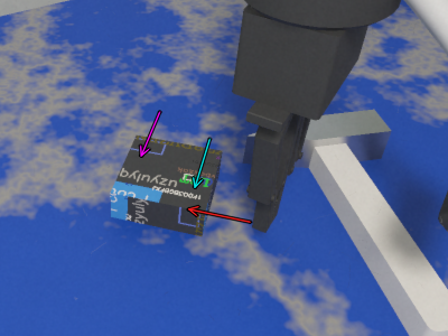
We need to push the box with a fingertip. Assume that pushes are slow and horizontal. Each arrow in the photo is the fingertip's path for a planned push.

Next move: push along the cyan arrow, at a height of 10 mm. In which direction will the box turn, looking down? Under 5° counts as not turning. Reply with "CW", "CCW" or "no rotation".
CW
